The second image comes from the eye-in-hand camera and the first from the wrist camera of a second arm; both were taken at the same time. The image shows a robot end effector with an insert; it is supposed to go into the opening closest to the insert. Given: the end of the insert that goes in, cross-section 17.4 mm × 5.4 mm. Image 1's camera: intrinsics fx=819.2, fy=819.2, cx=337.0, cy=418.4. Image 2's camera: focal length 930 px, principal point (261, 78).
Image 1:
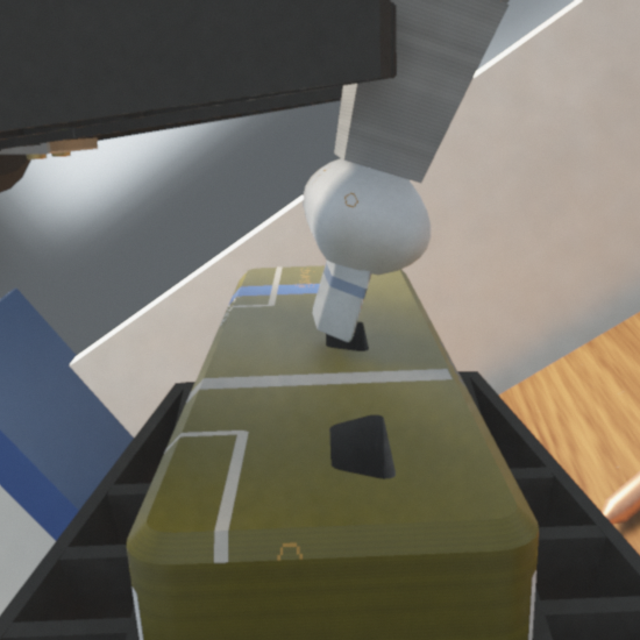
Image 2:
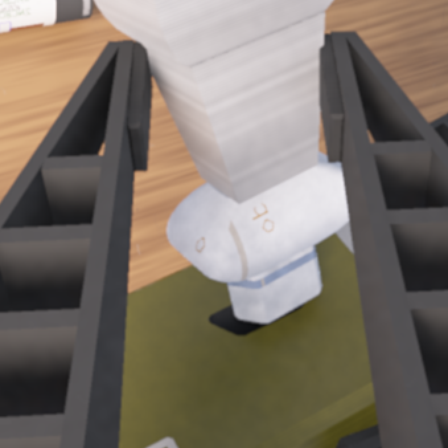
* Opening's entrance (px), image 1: (345, 336)
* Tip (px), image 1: (329, 324)
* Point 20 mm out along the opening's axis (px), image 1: (342, 214)
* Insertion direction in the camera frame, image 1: [0.03, 0.93, 0.36]
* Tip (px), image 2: (286, 301)
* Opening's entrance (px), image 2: (263, 307)
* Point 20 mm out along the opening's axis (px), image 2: (261, 229)
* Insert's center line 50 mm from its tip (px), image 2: (228, 29)
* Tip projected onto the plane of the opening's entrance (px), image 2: (285, 311)
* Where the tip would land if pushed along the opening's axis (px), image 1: (330, 341)

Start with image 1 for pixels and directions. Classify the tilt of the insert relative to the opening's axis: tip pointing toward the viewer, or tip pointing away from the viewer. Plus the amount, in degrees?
Toward, 1°

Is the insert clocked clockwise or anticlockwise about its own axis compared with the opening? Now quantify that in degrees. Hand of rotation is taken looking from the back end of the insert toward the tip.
Anticlockwise, 4°

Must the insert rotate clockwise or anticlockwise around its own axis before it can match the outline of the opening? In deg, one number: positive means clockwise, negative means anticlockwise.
4

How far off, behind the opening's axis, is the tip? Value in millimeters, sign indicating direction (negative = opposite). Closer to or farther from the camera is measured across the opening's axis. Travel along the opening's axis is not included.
-2.9

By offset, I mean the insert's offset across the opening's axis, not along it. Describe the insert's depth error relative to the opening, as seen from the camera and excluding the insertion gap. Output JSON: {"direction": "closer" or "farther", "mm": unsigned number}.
{"direction": "closer", "mm": 2.9}

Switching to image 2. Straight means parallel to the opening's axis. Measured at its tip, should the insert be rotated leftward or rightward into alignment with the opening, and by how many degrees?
Leftward, 10°

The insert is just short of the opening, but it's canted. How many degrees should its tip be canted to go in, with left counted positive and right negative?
+10°

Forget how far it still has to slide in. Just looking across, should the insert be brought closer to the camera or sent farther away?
farther away

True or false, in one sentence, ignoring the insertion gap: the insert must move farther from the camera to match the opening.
True, it must move farther from the camera.
